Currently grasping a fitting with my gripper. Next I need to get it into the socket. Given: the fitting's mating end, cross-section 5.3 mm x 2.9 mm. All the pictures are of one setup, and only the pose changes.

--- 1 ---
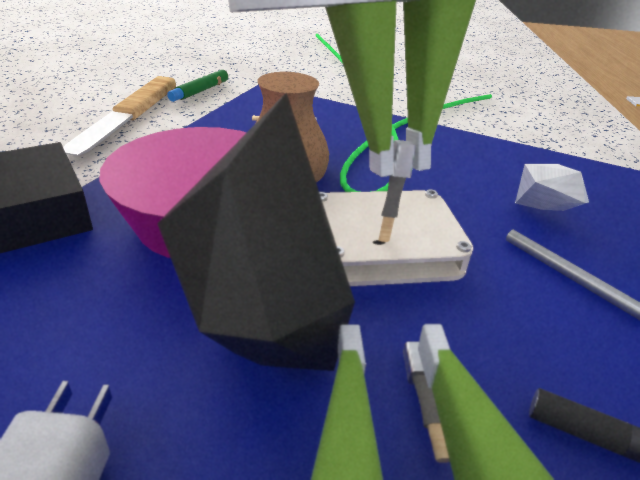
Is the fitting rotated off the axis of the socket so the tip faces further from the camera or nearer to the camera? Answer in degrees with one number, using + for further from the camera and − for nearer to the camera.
-15

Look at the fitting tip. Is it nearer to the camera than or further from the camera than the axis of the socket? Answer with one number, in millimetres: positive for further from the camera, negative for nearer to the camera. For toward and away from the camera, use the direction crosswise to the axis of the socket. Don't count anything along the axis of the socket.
+1.2
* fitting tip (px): (383, 240)
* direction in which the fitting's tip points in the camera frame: [-0.15, 0.91, 0.38]

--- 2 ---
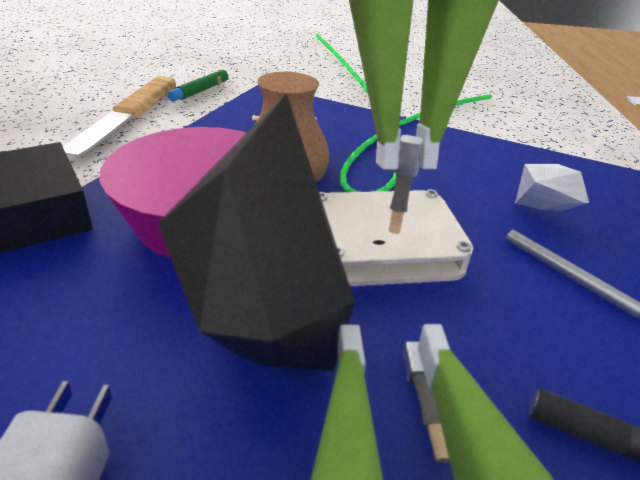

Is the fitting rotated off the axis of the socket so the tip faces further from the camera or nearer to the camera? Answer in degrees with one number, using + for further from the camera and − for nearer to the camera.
0

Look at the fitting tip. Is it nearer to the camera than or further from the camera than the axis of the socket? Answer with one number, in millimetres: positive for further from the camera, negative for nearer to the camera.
+2.7
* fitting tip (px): (394, 231)
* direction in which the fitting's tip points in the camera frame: [-0.06, 0.80, 0.60]

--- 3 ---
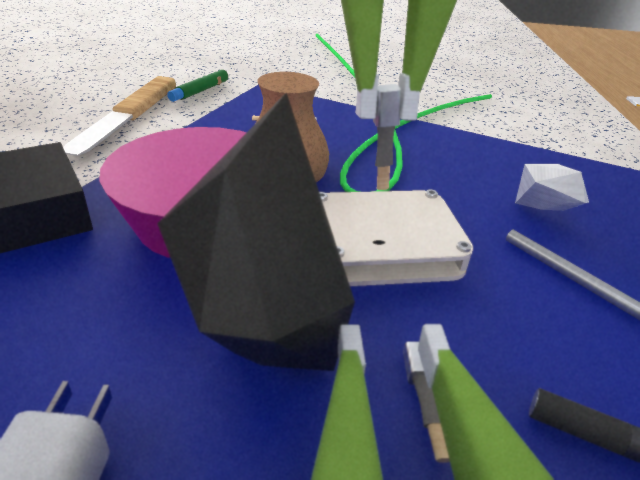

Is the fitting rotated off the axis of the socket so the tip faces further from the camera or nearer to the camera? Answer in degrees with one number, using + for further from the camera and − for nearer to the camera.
+3

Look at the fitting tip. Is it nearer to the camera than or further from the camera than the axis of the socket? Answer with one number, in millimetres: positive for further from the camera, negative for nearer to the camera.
+6.9
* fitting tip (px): (382, 188)
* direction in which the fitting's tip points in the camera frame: [0.03, 0.78, 0.62]

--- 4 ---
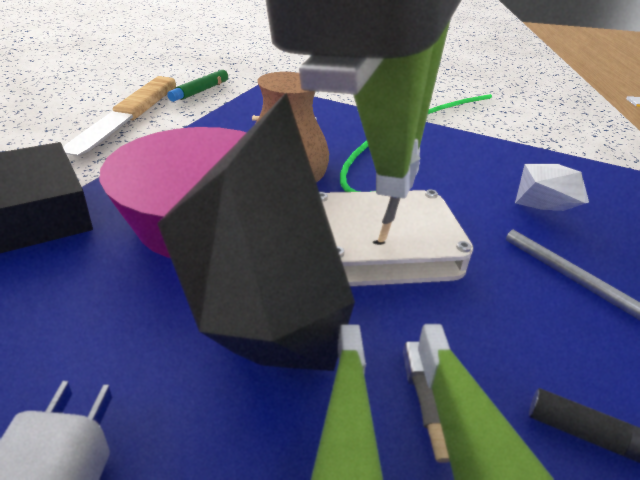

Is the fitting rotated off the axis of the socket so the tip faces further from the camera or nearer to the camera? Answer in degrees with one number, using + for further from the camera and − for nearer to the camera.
+8

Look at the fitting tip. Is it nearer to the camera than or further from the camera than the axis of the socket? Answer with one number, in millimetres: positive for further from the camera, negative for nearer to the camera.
-0.4
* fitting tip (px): (382, 239)
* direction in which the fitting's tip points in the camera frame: [-0.14, 0.70, 0.70]

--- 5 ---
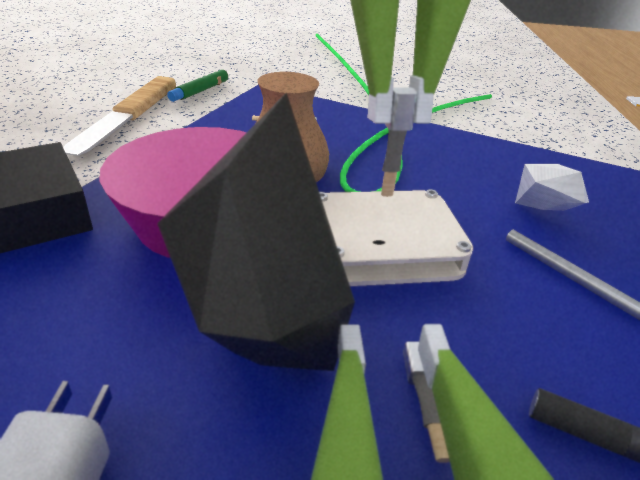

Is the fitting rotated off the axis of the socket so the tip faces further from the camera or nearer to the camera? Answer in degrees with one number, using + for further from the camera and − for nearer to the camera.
0

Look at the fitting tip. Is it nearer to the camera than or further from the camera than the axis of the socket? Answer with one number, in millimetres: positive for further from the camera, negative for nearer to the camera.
0.0
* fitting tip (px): (387, 195)
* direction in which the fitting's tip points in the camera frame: [-0.06, 0.80, 0.60]

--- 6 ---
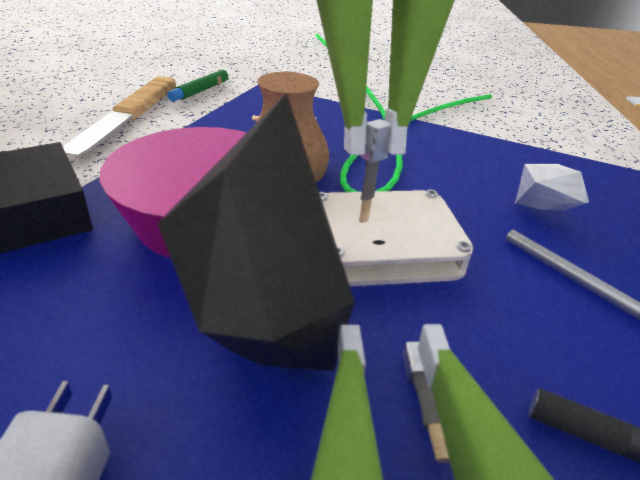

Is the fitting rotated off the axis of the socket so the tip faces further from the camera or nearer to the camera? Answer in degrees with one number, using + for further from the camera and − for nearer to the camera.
-1
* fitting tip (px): (363, 220)
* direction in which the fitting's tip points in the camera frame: [-0.08, 0.81, 0.58]

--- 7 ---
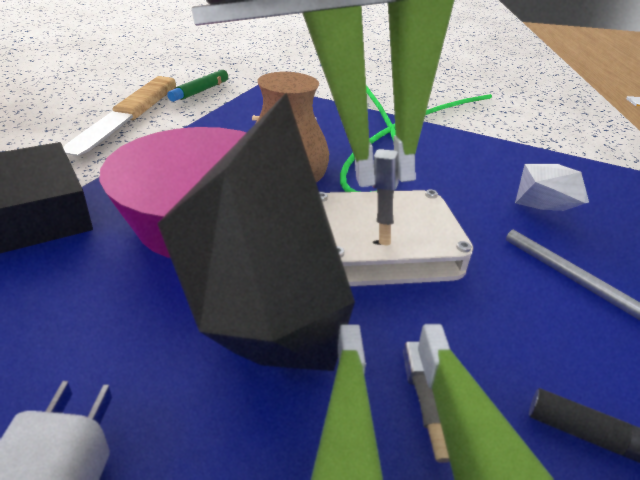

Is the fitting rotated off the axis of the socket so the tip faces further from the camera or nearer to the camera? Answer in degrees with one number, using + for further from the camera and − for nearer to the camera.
+3

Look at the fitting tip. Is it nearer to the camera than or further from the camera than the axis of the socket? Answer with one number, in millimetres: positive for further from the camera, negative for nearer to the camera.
-0.9
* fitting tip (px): (384, 243)
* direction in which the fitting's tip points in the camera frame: [0.07, 0.78, 0.62]
